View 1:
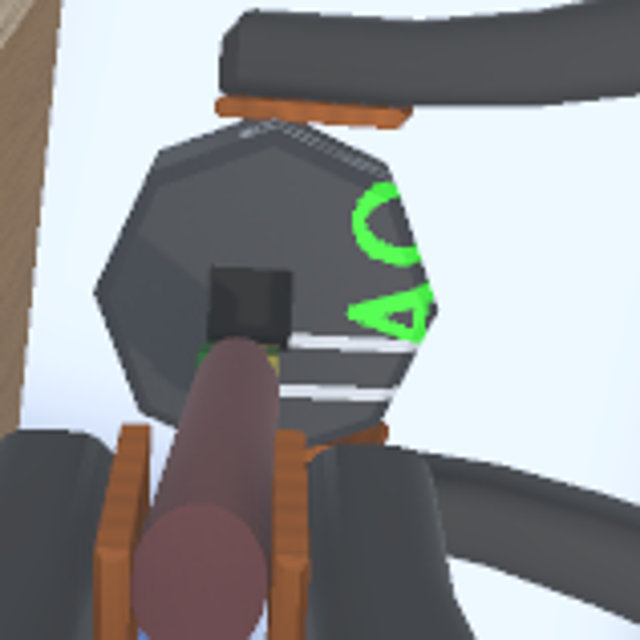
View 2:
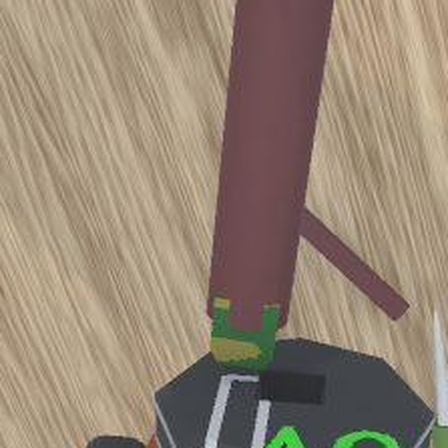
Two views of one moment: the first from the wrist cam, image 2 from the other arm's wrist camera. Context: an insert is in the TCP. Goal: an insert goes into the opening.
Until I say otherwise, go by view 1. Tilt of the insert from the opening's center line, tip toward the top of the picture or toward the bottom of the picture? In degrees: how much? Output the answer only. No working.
down, 5°

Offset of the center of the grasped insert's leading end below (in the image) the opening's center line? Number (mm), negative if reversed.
5.6

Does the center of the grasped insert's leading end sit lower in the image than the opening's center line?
yes

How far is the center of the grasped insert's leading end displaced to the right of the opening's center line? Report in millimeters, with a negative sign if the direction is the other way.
-1.0

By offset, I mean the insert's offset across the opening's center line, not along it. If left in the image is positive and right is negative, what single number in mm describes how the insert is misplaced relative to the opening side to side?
+1.0 mm

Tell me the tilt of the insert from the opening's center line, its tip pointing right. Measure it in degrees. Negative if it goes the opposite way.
1
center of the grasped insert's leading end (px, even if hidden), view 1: (238, 378)
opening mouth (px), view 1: (250, 309)
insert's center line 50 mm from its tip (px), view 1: (212, 516)
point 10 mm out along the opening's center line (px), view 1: (248, 335)
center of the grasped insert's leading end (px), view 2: (242, 356)
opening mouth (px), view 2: (291, 386)
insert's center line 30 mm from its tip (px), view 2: (276, 75)
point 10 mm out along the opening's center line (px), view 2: (295, 304)
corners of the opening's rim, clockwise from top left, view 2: (262, 369), (323, 373), (321, 403), (256, 399)
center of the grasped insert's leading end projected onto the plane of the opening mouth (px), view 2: (241, 379)
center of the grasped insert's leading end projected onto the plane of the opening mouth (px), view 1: (239, 370)

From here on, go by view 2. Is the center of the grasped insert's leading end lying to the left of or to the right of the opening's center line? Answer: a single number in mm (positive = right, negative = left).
-5.6

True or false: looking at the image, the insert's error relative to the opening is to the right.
False
